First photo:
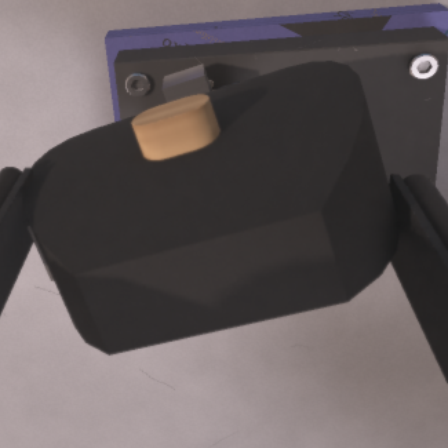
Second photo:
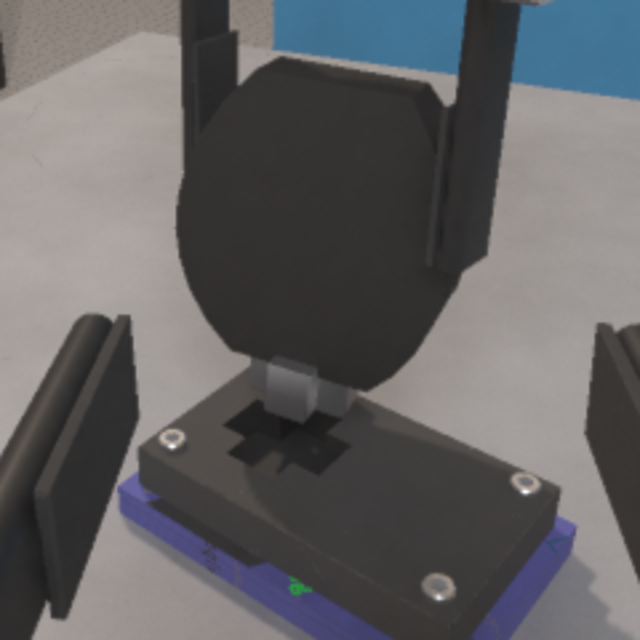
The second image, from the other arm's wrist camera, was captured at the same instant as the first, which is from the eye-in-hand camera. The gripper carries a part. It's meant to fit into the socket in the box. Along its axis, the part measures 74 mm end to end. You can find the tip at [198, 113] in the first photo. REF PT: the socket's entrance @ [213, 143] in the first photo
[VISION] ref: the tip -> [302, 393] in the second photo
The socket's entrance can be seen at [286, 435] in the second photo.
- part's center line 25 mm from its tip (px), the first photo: [200, 150]
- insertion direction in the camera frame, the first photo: [0.15, -0.40, 0.90]
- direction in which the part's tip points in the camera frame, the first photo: [0.14, -0.31, 0.94]
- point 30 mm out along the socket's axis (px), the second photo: [289, 319]
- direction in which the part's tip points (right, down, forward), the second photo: [-0.06, 0.90, 0.42]
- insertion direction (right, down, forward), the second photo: [0.03, 0.88, 0.47]
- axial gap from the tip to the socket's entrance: 4.1 mm
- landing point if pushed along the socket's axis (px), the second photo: [301, 408]
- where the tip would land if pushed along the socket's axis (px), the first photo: [198, 106]

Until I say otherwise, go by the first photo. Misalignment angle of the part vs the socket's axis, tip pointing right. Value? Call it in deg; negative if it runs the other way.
-1

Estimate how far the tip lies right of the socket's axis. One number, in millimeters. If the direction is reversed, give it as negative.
-3.4

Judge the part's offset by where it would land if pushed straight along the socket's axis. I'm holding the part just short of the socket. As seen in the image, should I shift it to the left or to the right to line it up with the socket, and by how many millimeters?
To the right, 3.4 mm

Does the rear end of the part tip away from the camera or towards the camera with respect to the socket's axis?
towards

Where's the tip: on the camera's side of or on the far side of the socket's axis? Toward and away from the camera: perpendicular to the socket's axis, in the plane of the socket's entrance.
camera's side

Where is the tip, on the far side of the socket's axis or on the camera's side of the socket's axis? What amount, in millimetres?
camera's side, 9.9 mm

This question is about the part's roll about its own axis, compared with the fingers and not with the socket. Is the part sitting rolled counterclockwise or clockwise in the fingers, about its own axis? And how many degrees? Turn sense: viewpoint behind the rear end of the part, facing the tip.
counterclockwise, 18 deg

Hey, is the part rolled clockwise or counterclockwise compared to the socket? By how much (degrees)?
counterclockwise, 14 deg

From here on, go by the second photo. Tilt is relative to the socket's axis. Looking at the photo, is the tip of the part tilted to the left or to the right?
To the left.

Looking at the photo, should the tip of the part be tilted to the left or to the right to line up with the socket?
To the right.

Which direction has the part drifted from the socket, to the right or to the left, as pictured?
It has drifted to the right.

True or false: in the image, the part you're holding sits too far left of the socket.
False
